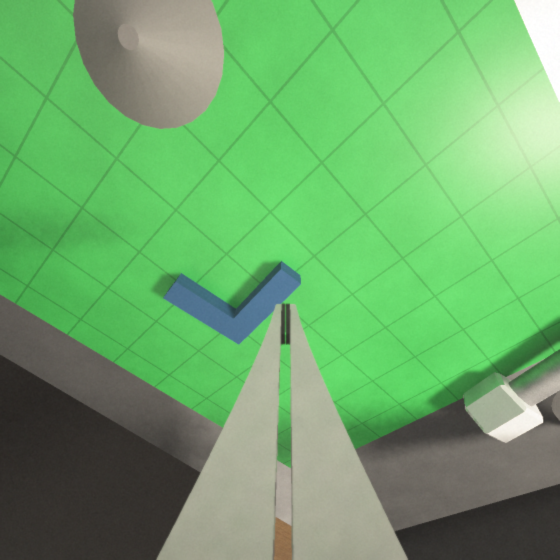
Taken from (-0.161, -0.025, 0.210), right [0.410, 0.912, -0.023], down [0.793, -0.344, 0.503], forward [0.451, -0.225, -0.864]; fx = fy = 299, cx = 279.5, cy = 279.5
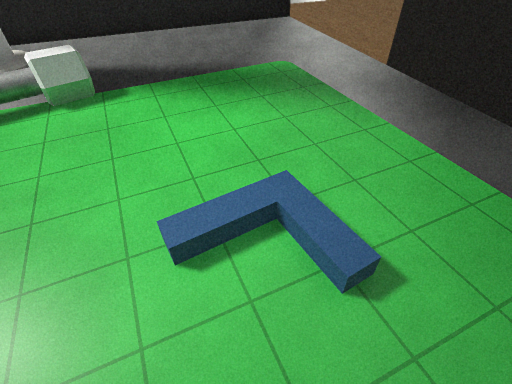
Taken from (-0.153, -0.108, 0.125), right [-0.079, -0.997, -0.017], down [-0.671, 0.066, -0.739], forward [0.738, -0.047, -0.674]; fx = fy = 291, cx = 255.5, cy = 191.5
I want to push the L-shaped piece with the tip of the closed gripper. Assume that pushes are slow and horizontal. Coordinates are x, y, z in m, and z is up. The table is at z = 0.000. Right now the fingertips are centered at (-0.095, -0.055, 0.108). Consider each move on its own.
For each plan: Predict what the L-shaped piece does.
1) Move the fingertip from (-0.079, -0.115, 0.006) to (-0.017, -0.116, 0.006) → It slides, and turns clockwise by about 25° (seen from above).
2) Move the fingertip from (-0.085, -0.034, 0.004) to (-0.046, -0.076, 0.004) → It slides, and turns clockwise by about 10° (seen from above).
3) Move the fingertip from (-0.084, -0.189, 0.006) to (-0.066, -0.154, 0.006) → It slides, and turns clockwise by about 10° (seen from above).
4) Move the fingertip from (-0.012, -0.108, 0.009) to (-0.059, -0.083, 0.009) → It slides, and turns counterclockwise by about 20° (seen from above).
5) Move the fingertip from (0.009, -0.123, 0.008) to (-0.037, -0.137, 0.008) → It slides, and turns clockwise by about 25° (seen from above).
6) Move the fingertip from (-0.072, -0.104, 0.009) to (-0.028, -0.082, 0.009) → It slides, and turns clockwise by about 35° (seen from above).
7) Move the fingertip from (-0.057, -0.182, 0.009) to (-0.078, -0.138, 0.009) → It slides, and turns clockwise by about 25° (seen from above).
